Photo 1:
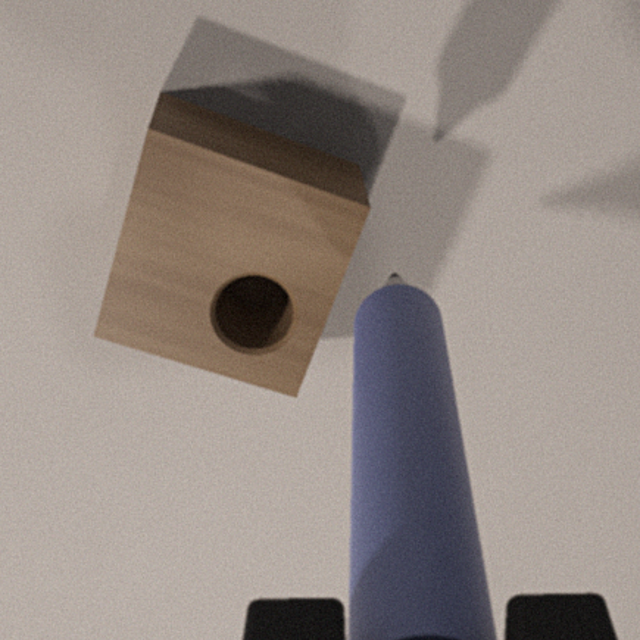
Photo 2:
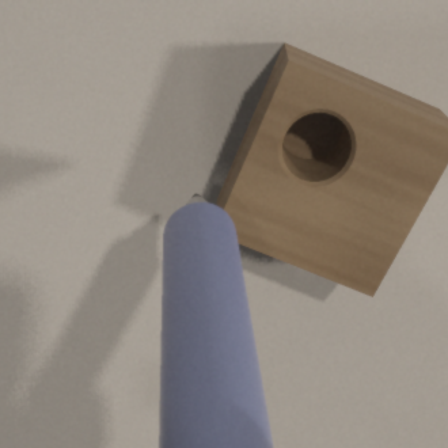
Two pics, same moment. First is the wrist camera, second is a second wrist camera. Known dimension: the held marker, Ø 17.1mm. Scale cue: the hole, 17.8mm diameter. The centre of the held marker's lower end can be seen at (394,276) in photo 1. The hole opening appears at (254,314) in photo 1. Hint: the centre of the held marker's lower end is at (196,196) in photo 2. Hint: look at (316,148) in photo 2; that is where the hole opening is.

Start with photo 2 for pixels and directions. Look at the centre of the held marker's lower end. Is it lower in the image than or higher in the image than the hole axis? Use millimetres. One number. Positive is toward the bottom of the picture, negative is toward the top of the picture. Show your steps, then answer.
Leading end at (196,196), hole at (316,148)
Gap along the axis ≈ 7.6 mm
Pushed straight in, it lands at (197,188)
Its miss has a component of 42.6 px toward the bottom of the picture
Scale that way ≈ 3.81 px/mm
Offset = 42.6 / 3.81 = 11.2 mm
Final answer: 11.2
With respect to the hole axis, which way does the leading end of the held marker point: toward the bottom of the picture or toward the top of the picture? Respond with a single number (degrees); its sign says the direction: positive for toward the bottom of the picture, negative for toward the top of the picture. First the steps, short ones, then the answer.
Leading end at (196,196)
50 mm back along its center line: (202,275)
If it were straight, that would be at (183,266)
The difference has a component of 9.1 px toward the bottom of the picture
At about 4.46 px/mm, that's 9.1 / 4.46 = 2.0 mm
Its tail end leans asin(2.0 / 50) = 2° that way, so its leading end points toward the top of the picture
Final answer: -2
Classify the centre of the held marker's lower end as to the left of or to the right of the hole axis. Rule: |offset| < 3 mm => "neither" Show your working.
Leading end at (196,196), hole at (316,148)
Gap along the axis ≈ 7.6 mm
Pushed straight in, it lands at (197,188)
Its miss has a component of 116.3 px left
Scale that way ≈ 3.81 px/mm
Offset = 116.3 / 3.81 = 30.5 mm
Final answer: Left
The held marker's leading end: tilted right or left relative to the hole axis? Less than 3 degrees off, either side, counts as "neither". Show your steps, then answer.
Leading end at (196,196)
50 mm back along its center line: (202,275)
If it were straight, that would be at (183,266)
The difference has a component of 18.7 px right
At about 4.73 px/mm, that's 18.7 / 4.73 = 4.0 mm
Its tail end leans asin(4.0 / 50) = 5° that way, so its leading end points left
Final answer: Left
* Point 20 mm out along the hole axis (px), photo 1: (253,353)
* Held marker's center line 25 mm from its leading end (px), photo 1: (397,320)
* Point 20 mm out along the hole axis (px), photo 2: (322,169)
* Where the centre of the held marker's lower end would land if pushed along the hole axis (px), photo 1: (390,263)
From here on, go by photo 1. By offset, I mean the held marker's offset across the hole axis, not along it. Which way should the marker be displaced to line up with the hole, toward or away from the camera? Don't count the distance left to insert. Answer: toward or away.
away
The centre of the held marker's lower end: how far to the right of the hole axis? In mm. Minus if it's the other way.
31.5
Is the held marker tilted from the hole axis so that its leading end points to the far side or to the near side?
Far side
